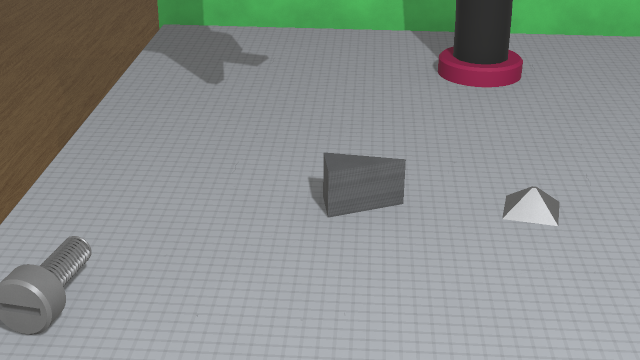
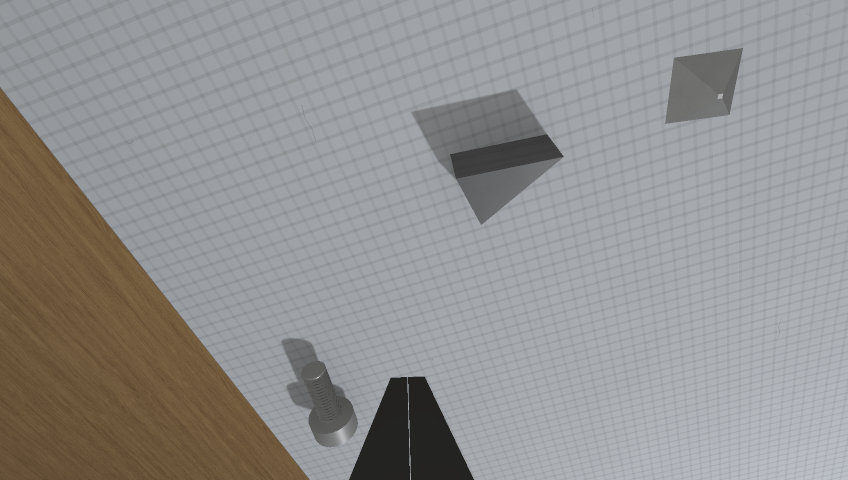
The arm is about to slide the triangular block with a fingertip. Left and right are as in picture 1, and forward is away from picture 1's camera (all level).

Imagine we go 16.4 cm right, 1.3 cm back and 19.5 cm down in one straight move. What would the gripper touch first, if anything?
Nothing
